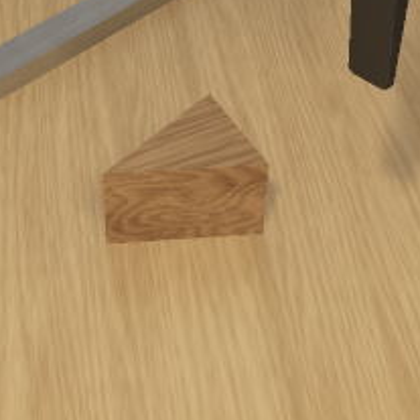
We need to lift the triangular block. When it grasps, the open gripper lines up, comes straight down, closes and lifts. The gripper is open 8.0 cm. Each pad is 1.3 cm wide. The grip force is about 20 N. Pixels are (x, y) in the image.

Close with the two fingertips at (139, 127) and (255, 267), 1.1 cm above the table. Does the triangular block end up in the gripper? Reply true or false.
true
